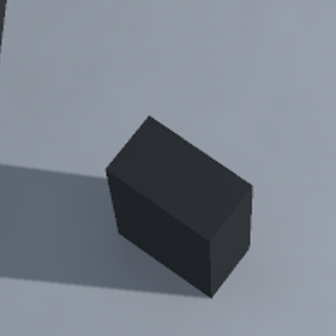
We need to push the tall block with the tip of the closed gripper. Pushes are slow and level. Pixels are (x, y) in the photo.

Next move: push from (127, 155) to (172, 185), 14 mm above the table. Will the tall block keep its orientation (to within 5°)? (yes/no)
no
